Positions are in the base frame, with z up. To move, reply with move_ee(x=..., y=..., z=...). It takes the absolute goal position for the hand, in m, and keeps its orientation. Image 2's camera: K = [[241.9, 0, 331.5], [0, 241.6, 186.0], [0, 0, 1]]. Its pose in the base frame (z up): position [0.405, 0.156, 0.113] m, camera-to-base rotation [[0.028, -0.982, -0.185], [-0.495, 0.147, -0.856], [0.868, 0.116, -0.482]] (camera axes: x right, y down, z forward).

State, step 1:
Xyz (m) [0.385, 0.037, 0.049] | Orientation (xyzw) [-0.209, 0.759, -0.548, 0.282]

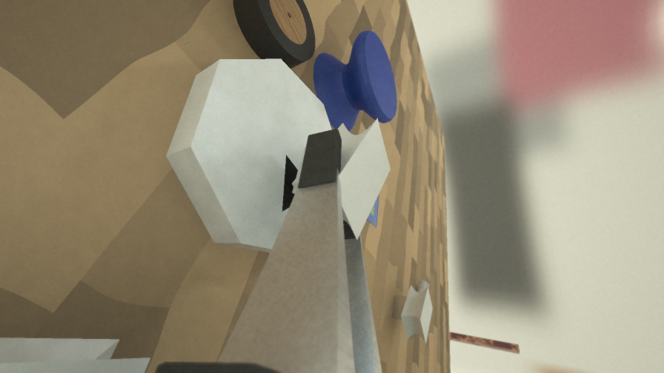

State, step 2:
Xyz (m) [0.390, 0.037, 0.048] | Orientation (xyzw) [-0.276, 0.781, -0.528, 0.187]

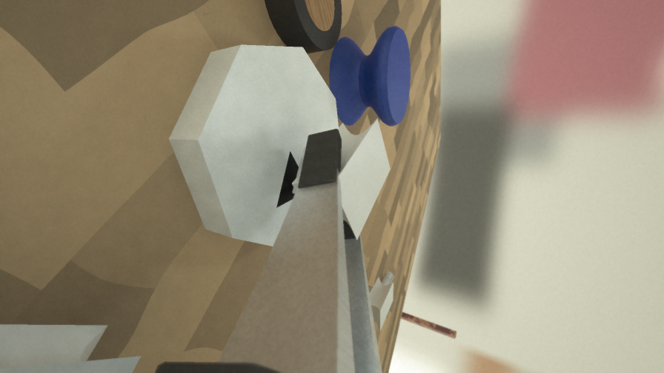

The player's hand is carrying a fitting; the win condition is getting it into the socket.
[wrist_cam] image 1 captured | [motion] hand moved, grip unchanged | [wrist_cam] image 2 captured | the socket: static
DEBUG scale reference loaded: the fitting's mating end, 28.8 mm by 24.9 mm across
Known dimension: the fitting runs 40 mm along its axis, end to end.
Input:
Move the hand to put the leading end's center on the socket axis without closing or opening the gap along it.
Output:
move_ee(x=0.385, y=0.039, z=0.048)
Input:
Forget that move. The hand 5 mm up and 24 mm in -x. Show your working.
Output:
Now at [0.390, 0.037, 0.048]
Move by [-0.024, 0.000, 0.005]
x: 0.390 - 0.024 = 0.366
y: 0.037 + 0.000 = 0.037
z: 0.048 + 0.005 = 0.053
So: move_ee(x=0.366, y=0.037, z=0.053)
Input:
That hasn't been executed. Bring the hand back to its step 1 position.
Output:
move_ee(x=0.385, y=0.037, z=0.049)
